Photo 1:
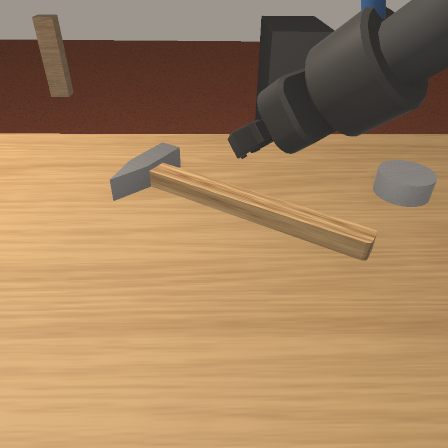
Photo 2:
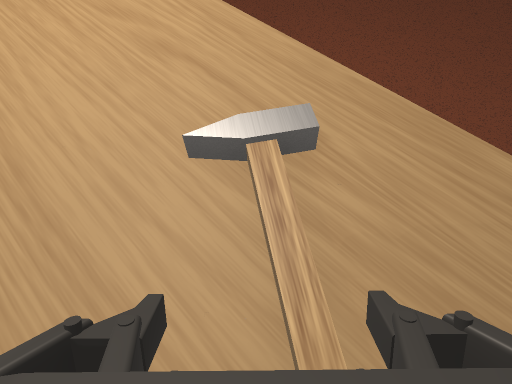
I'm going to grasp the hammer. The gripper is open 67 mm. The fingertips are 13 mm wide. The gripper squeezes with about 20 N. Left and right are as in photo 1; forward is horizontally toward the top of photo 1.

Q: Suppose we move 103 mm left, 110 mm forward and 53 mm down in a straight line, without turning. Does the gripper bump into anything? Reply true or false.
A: false
